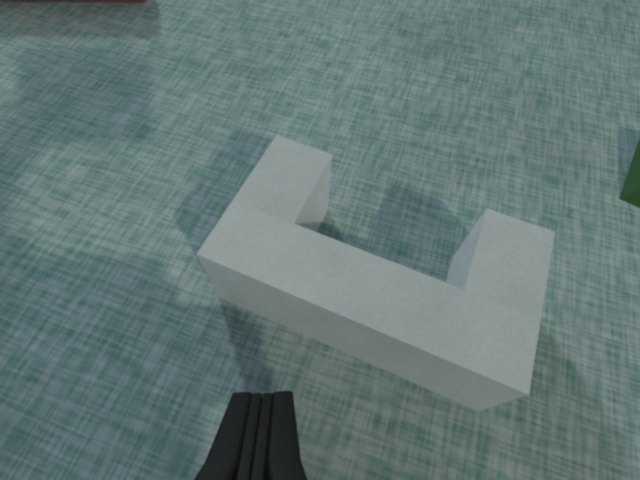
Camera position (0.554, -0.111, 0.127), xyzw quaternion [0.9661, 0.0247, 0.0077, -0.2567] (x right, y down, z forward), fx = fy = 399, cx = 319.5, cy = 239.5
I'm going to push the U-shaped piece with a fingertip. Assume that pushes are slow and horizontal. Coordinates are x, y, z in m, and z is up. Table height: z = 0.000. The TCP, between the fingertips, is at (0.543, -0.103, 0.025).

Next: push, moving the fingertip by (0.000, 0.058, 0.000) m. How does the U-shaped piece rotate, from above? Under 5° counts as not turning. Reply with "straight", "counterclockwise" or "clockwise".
clockwise

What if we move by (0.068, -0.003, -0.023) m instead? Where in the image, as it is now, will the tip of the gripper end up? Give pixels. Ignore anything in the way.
(512, 453)
